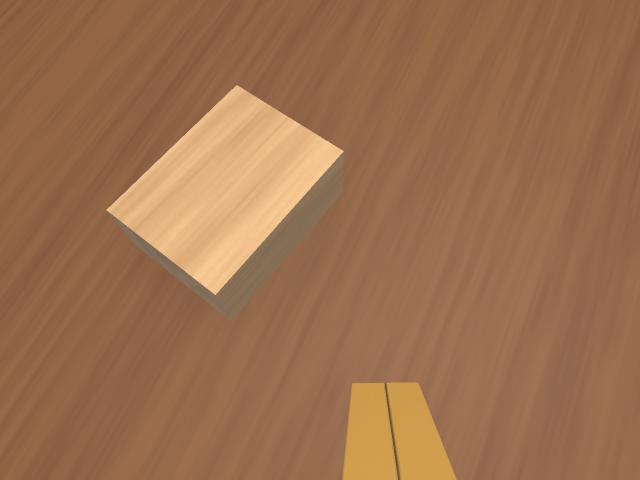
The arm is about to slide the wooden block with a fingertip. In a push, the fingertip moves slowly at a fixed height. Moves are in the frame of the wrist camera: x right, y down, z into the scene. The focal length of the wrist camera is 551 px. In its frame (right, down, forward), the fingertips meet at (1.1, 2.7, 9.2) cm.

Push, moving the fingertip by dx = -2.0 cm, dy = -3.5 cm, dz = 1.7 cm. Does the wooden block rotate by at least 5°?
Yes

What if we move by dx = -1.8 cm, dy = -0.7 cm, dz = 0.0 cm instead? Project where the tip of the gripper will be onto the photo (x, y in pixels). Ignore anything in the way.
(275, 354)
